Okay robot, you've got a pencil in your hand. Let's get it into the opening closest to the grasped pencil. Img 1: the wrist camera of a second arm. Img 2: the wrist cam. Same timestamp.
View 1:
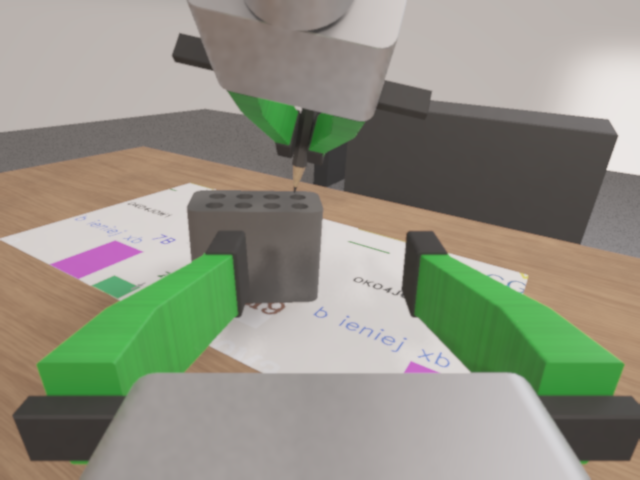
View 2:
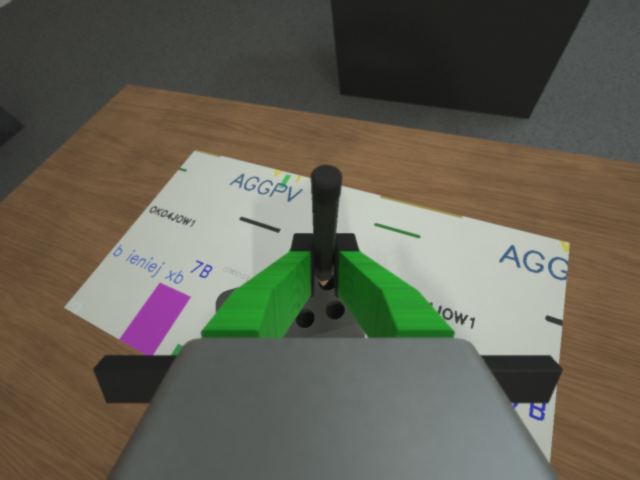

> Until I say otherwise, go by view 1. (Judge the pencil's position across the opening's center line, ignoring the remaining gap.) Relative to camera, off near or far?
Near

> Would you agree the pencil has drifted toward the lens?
Yes

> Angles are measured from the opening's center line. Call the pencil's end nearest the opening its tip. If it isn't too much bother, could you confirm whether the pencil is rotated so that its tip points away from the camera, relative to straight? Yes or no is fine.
Yes

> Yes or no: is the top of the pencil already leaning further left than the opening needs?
no

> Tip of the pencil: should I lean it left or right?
Right.

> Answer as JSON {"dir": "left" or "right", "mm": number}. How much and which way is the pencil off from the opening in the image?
{"dir": "left", "mm": 3}

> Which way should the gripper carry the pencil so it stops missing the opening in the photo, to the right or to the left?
It should carry it to the right.
